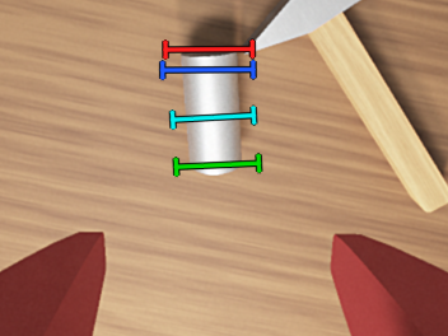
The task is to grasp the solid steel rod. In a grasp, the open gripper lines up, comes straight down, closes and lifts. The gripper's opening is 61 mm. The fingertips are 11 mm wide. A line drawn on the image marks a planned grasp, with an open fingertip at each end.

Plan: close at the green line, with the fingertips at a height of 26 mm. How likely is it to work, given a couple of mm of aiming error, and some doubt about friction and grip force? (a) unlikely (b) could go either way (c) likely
a
